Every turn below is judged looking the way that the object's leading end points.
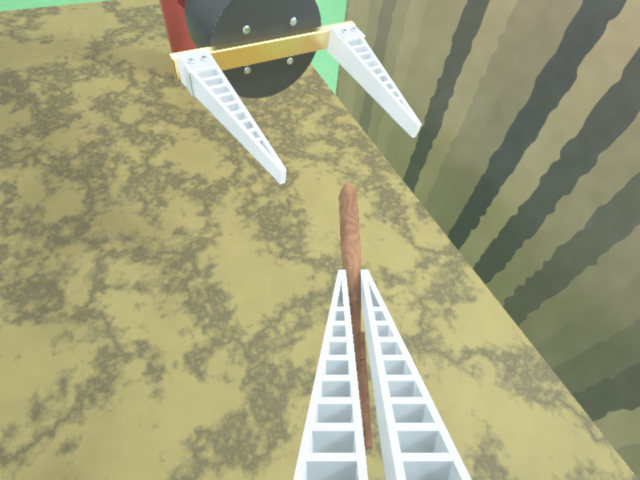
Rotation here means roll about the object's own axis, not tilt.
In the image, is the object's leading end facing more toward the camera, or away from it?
away
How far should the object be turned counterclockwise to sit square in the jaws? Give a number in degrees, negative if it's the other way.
10
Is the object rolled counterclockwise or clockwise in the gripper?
clockwise
